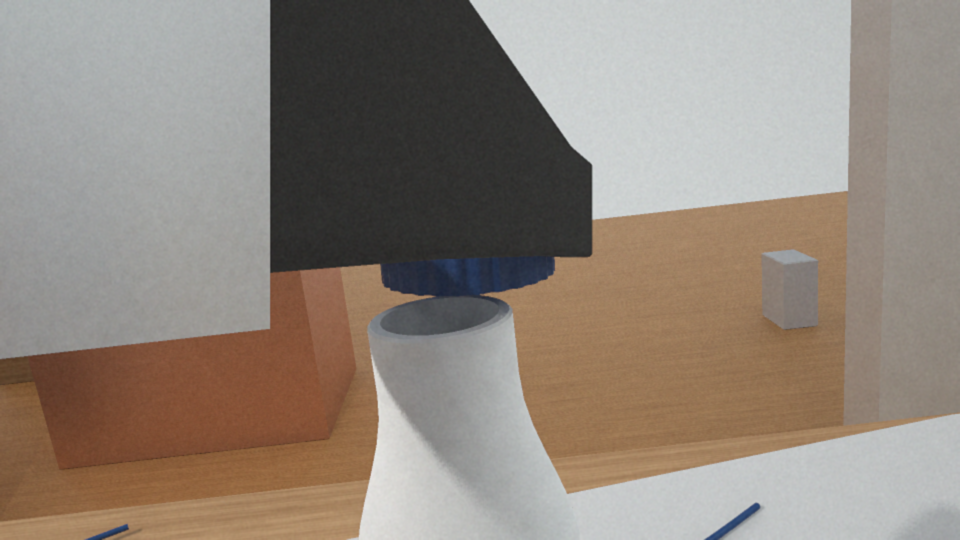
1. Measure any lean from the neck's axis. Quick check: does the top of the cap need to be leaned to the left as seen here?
Yes.
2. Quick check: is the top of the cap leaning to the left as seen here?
No.
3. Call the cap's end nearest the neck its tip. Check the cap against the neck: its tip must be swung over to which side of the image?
Right
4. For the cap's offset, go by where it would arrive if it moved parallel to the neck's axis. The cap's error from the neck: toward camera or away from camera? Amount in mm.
Away from camera, 10.0 mm.
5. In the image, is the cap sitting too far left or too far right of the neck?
Right
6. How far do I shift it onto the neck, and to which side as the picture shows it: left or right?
5.9 mm to the left
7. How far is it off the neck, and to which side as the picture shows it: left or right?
5.9 mm to the right
